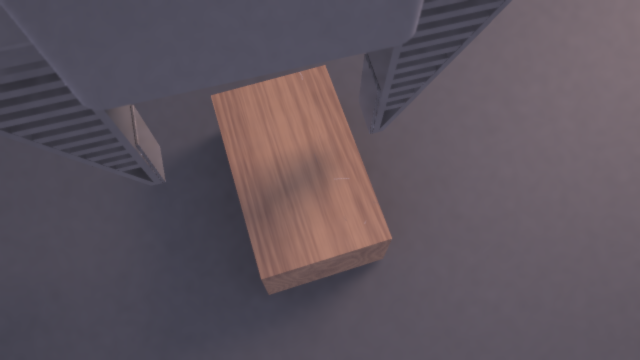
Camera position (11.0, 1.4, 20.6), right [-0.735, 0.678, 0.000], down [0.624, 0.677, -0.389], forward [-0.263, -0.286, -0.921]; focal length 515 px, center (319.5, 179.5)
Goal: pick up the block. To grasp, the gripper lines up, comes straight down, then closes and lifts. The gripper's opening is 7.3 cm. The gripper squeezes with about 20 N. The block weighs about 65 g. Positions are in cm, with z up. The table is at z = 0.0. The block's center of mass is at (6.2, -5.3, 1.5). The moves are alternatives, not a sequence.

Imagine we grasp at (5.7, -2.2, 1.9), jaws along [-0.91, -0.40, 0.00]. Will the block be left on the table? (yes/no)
yes

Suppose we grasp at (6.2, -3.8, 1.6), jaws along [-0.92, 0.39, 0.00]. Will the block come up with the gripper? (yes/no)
yes
